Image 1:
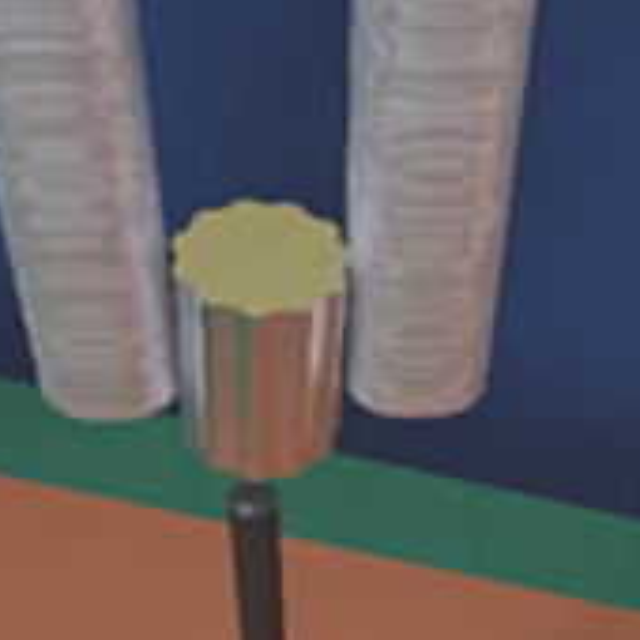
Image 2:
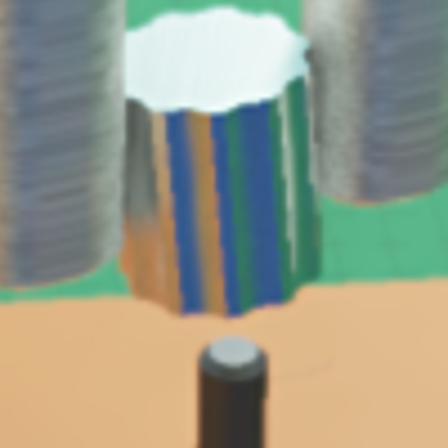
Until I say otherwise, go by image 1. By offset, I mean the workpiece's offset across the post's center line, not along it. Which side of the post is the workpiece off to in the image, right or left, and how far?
Right, 1.1 mm
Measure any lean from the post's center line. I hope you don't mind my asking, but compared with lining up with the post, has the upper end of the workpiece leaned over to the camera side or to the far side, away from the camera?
Camera side
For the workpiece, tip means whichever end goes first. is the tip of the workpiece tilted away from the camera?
yes
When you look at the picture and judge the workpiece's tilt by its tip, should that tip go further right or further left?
The tip should go further right.
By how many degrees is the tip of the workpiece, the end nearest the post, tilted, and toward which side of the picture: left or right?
3° to the left
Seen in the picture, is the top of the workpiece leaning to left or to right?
right
